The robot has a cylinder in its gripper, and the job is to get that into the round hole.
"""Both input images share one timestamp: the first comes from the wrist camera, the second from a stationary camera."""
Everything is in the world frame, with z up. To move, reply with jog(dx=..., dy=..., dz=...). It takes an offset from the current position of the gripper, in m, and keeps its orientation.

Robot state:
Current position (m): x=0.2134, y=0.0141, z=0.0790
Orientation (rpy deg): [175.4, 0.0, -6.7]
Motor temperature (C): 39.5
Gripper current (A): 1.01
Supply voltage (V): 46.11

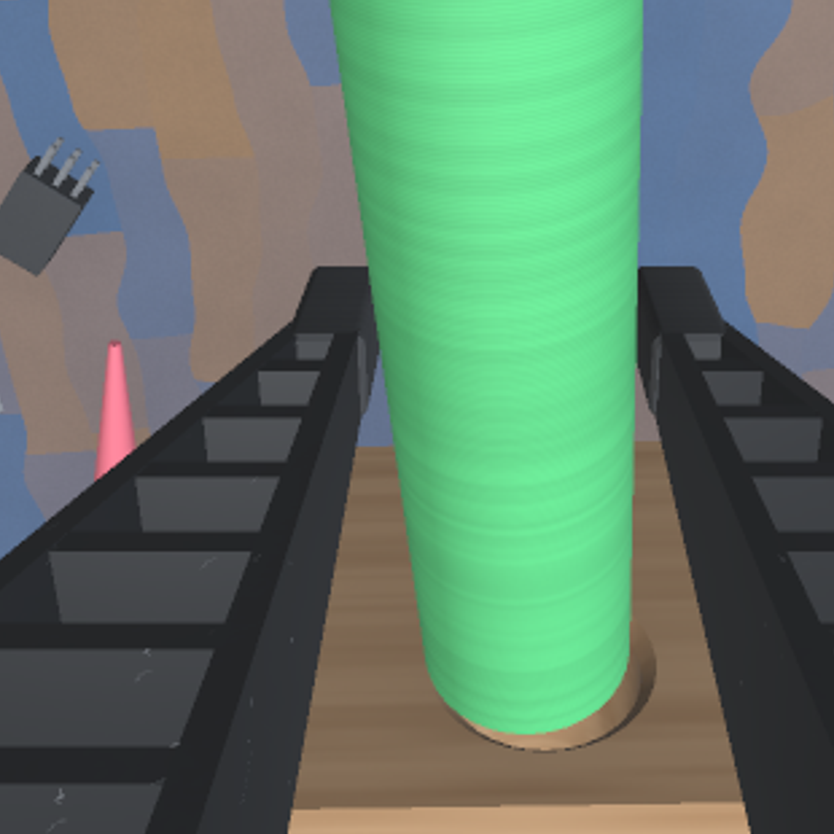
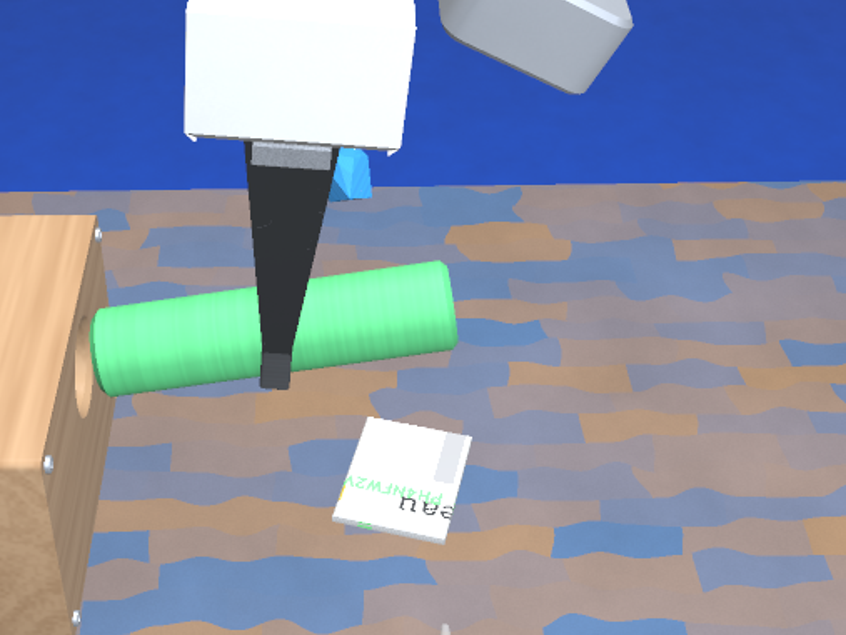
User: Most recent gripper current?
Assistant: 1.01 A
